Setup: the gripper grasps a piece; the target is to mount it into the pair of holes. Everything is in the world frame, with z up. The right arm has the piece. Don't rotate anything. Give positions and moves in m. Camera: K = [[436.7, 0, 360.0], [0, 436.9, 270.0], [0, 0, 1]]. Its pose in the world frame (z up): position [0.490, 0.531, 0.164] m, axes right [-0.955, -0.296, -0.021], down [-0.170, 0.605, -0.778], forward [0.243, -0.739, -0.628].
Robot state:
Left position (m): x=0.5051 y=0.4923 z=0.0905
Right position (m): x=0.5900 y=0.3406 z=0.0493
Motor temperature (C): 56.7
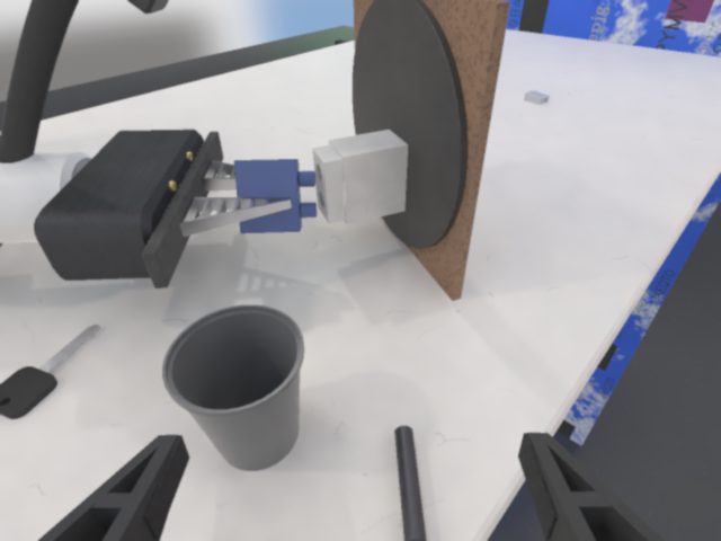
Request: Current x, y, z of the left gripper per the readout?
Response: x=0.5051 y=0.4923 z=0.0905
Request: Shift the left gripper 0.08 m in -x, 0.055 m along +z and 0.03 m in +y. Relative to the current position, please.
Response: x=-0.0800 y=0.0300 z=0.0550
